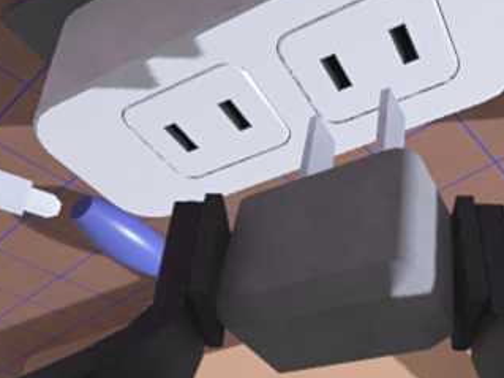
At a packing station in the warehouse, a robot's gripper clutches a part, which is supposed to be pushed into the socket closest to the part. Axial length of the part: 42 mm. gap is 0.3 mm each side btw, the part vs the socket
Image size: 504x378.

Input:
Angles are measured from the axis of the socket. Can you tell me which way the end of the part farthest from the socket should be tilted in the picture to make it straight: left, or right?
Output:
Right

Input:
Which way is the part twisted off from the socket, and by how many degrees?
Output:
Counterclockwise, 3°

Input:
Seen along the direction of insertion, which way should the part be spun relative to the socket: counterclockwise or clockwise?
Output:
It should be spun clockwise.

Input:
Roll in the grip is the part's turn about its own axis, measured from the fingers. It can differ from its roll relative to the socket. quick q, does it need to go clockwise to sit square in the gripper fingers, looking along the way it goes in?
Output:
yes

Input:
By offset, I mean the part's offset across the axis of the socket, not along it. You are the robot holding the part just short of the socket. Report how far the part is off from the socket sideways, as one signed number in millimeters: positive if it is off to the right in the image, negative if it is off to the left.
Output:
-2.7 mm

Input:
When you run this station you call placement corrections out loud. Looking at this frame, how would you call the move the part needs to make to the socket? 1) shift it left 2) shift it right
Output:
2

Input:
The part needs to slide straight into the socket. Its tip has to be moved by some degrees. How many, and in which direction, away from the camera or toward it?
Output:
5 degrees, toward the camera.

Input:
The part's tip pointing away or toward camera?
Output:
away
